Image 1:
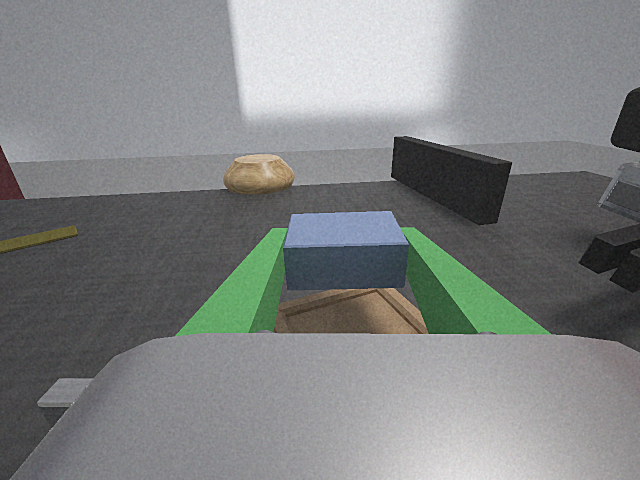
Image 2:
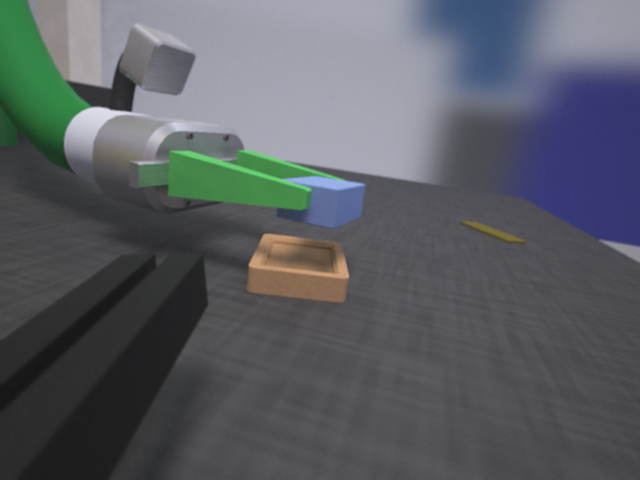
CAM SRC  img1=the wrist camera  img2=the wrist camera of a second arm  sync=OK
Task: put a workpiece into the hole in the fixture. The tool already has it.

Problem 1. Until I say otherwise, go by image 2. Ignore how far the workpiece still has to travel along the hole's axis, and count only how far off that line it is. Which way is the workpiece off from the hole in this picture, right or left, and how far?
Right, 8.8 mm
